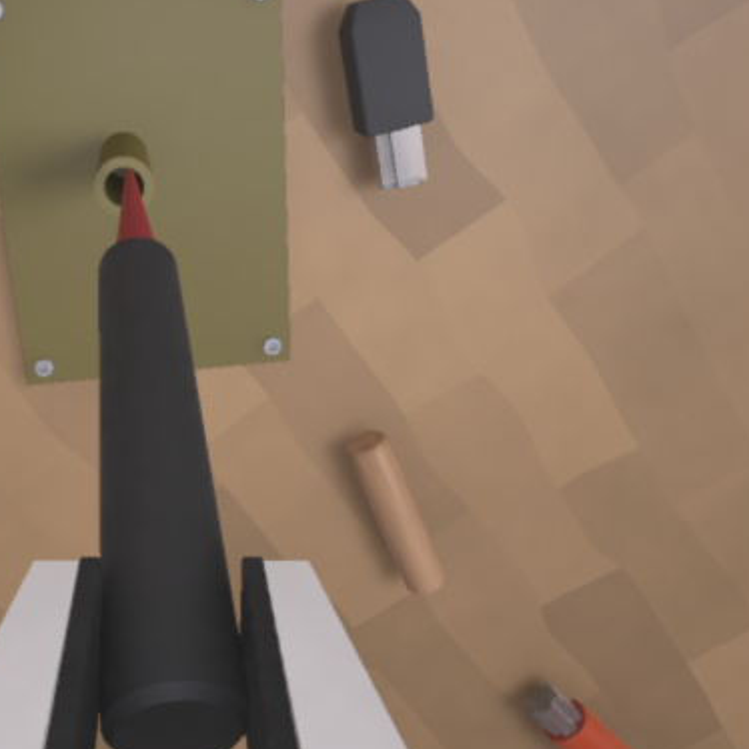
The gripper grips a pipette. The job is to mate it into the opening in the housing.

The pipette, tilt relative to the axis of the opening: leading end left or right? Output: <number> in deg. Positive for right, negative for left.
-1

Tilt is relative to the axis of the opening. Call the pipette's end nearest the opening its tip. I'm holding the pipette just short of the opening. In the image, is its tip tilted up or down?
Up

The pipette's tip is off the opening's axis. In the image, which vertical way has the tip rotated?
Up

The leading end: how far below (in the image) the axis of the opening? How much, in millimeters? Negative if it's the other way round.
-3.9

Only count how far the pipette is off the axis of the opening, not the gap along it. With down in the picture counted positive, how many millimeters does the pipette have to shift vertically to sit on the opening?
3.9 mm
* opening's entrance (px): (124, 187)
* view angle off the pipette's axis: 24°
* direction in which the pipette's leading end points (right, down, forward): [-0.08, -0.56, 0.82]
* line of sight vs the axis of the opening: 10°
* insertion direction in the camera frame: [-0.06, -0.34, 0.94]

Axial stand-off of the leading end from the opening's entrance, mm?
Unclear when looking along the axis: probably 3 to 21 mm. A look from the side would help.
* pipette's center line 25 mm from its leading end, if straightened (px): (131, 197)
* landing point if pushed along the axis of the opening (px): (129, 168)
